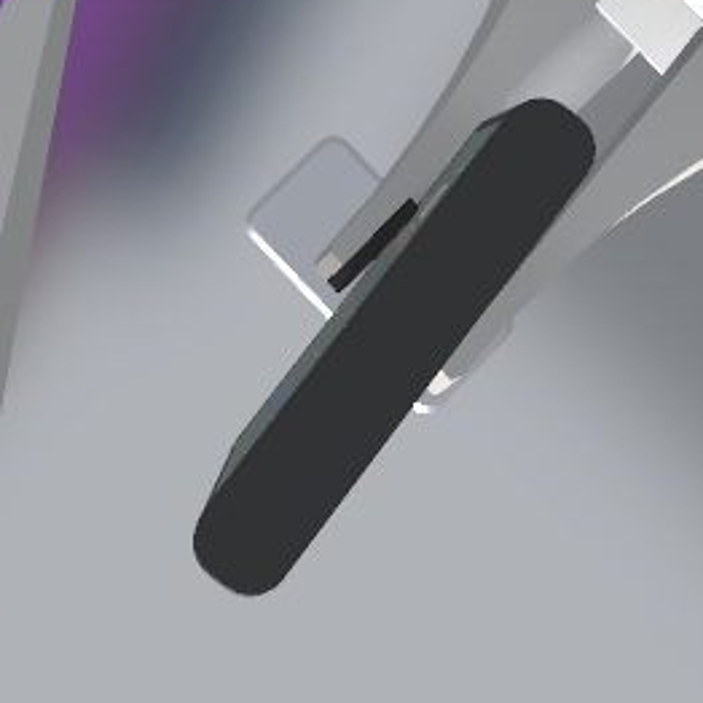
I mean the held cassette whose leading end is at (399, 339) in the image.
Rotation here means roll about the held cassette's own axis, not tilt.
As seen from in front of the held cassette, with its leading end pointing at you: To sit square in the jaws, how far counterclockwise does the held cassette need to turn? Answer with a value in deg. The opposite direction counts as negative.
-8
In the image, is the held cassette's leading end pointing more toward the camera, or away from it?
Toward
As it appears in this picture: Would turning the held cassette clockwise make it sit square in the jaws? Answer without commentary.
Yes
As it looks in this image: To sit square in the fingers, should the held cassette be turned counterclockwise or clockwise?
Clockwise
